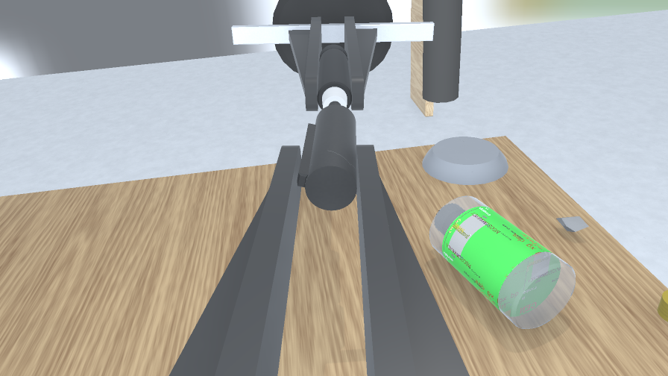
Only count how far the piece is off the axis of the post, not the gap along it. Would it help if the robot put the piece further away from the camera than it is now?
Yes

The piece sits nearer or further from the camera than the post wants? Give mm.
Nearer, 2.5 mm.

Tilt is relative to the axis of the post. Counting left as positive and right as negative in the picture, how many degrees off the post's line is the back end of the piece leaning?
2°

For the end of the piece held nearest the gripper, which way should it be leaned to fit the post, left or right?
right

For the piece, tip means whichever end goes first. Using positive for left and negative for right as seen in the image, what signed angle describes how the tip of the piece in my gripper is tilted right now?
-2°
